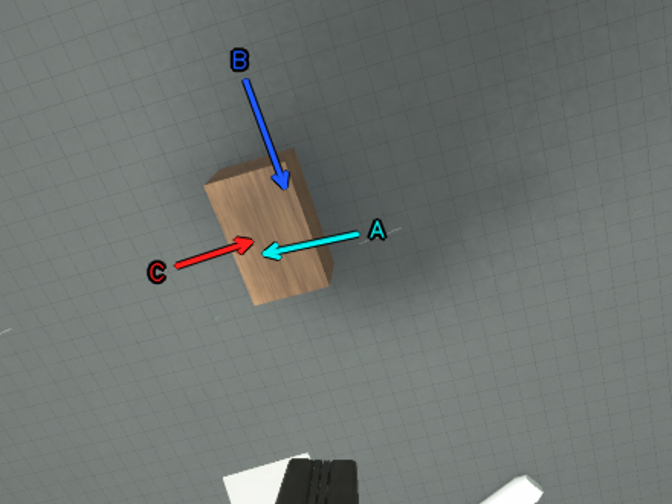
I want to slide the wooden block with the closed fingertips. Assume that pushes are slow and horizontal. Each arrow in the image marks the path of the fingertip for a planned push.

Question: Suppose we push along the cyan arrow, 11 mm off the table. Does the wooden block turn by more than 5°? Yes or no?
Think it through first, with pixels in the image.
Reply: The push goes from (357, 234) to (265, 253).
In the image, it goes mostly left.
The center of mass is at (274, 227).
The push's line passes below the center of mass.
Pushing left, below the center of mass, turns it clockwise.
Answer: Yes
